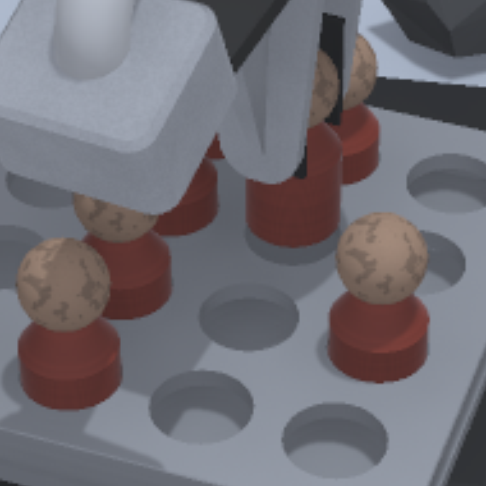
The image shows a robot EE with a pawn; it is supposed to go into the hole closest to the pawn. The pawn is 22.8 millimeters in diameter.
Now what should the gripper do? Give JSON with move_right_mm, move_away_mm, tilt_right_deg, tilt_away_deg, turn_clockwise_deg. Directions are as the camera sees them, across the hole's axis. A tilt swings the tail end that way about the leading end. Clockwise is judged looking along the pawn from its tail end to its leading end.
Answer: {"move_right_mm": 0.0, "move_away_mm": 0.0, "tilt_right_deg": 0, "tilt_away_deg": 0, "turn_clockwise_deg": 0}

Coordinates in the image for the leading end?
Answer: [292, 217]

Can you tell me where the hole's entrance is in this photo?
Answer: [292, 233]

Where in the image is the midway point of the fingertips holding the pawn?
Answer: [285, 141]

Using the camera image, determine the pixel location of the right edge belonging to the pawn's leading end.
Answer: [338, 218]

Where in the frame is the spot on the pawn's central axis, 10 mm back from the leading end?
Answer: [293, 185]

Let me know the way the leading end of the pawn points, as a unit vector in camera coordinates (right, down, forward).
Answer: [-0.02, 0.70, 0.71]

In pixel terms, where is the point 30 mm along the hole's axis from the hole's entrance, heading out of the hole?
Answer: [293, 135]

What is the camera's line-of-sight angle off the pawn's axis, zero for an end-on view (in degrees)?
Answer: 50 deg

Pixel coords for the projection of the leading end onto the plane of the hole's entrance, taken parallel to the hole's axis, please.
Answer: [292, 233]
